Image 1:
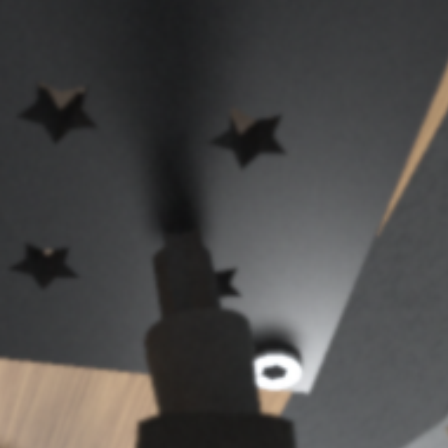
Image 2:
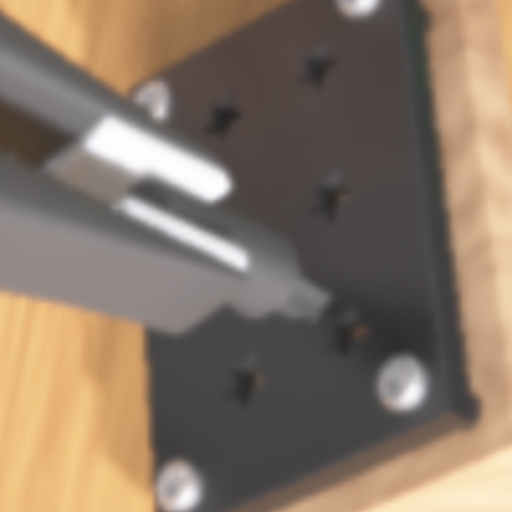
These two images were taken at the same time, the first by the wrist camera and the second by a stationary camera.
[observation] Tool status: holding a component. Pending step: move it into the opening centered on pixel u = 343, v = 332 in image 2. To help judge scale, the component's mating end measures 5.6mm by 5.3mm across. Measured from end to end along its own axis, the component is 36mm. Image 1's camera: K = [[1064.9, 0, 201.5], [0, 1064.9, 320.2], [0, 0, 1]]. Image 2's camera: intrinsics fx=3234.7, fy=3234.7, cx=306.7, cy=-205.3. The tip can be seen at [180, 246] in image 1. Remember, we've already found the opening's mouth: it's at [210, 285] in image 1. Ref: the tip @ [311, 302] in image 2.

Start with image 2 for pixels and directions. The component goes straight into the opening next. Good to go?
No. Tilt the component's rear end 3° toward the bottom of the picture and 9° further from the camera, pivoting on its tip. Twist it 10° clockwise, as seen from its rear end. Move the component 2 mm toward the bottom of the picture and 6 mm nearer to the camera. Then push it straight in.
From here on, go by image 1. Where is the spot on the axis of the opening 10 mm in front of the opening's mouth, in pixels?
[211, 366]
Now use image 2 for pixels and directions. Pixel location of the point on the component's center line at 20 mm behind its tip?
[221, 249]
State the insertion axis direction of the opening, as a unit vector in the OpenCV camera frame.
[0.66, 0.40, 0.64]
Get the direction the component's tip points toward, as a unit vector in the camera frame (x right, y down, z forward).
[0.53, 0.42, 0.74]
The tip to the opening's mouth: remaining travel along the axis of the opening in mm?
1 mm
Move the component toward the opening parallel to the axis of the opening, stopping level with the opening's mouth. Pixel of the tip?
[315, 303]
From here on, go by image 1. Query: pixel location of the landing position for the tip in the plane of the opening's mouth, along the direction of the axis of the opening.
[180, 241]
